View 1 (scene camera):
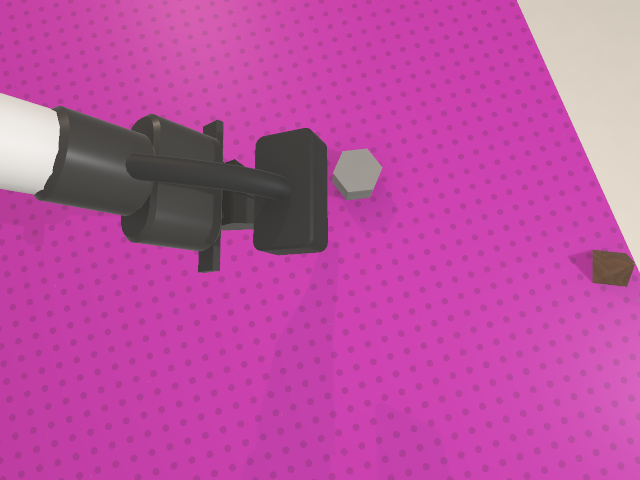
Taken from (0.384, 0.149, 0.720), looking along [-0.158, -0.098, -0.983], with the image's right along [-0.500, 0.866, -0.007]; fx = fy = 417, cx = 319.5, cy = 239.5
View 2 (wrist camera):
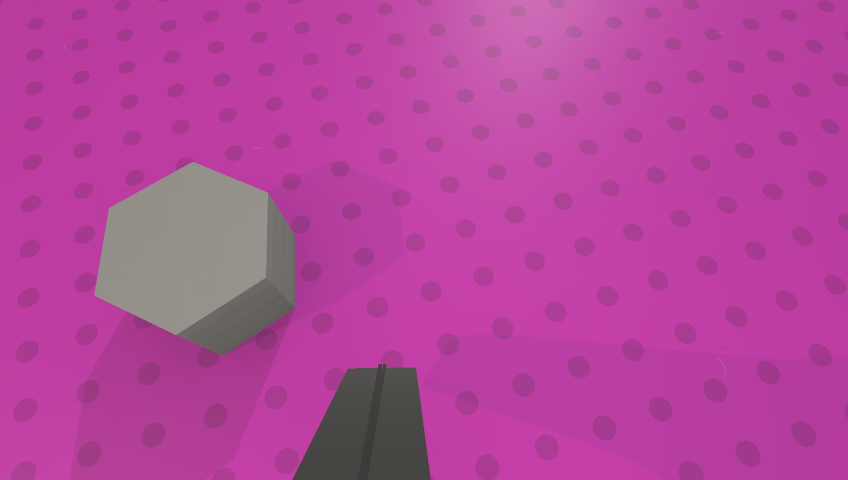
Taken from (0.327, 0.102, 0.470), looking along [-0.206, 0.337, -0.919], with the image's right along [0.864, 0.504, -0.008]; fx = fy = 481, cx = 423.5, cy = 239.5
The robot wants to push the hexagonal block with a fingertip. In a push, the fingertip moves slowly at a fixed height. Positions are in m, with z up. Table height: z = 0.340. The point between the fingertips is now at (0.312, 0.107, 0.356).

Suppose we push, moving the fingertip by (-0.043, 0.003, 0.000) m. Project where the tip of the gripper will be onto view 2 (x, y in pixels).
(244, 285)

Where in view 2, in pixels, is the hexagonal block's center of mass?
(208, 261)

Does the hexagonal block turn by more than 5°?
No
